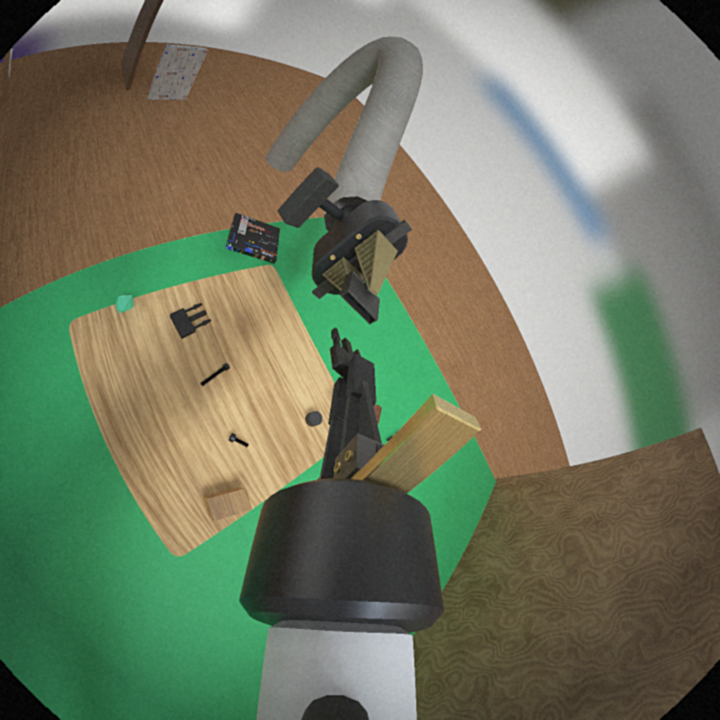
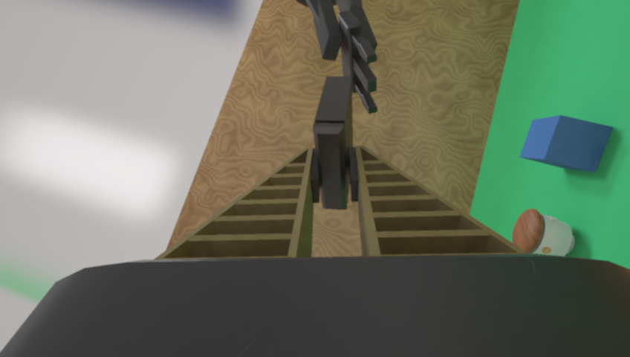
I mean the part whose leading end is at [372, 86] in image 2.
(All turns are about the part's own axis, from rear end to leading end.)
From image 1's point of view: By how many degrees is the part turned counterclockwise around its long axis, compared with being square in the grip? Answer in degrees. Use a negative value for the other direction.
-20.9
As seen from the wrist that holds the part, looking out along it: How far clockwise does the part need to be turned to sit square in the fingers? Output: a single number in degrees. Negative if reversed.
-20.9
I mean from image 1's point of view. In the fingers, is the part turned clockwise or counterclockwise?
Clockwise
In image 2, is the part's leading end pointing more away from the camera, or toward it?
Toward
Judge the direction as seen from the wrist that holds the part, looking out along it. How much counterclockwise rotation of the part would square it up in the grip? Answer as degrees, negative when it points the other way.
+20.9
